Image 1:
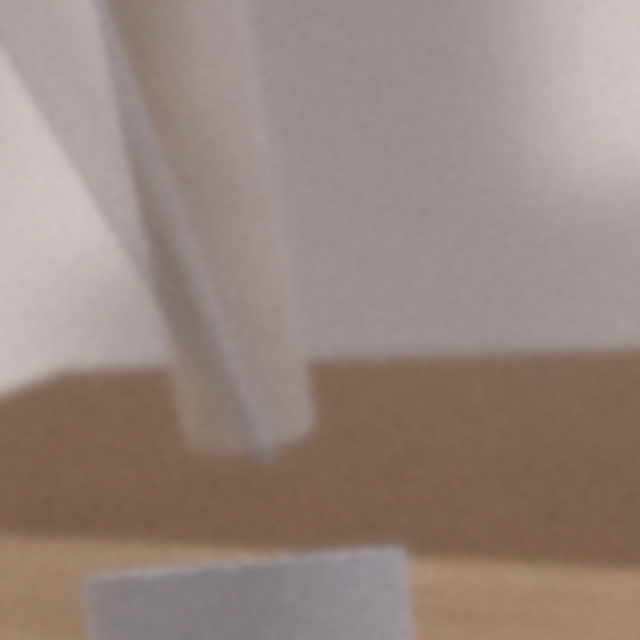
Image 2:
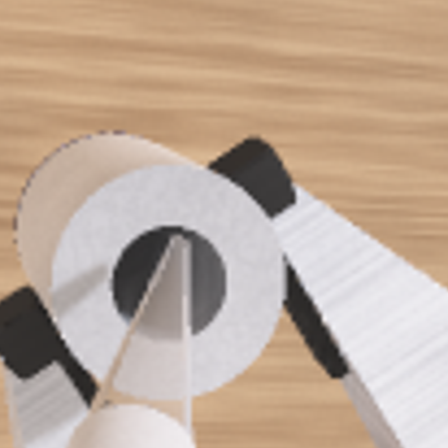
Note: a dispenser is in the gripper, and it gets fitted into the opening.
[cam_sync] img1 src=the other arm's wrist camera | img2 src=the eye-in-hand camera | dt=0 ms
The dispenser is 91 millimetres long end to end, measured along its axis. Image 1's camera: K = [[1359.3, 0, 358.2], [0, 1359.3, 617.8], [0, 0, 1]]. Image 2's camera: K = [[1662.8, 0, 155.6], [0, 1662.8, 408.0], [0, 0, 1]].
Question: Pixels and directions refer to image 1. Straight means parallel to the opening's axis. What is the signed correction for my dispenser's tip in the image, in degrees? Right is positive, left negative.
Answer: -21°

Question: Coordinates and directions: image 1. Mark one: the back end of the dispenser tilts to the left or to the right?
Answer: left

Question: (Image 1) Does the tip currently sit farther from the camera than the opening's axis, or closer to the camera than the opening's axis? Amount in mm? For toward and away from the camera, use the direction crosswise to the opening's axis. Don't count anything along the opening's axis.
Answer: farther, 4.6 mm

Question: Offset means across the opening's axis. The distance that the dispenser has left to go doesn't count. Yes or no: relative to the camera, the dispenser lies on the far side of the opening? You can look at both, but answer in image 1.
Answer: Yes

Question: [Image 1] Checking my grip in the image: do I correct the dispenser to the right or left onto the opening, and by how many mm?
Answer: Left, 2.4 mm

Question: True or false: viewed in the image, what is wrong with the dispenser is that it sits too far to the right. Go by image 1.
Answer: True

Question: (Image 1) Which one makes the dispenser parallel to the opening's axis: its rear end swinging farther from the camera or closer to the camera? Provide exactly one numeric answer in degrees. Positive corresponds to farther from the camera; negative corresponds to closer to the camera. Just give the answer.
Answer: 5

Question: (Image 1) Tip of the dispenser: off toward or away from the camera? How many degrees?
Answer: Away, 5°
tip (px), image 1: (266, 463)
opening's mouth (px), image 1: (244, 562)
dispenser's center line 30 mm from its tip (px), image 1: (90, 102)
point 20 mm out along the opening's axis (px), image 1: (218, 297)
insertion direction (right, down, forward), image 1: [0.09, 0.99, 0.07]
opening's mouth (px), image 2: (169, 284)
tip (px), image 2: (179, 244)
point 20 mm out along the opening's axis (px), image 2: (207, 320)
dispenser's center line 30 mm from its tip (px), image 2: (147, 389)
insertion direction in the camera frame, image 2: [-0.17, -0.23, 0.96]
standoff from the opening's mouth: 7.6 mm
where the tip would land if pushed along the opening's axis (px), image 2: (165, 234)
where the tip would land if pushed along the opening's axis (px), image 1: (275, 558)

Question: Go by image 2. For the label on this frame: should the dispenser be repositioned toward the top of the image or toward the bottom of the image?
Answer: Bottom

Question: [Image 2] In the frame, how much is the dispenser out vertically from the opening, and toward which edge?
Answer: 5.2 mm, toward the top edge
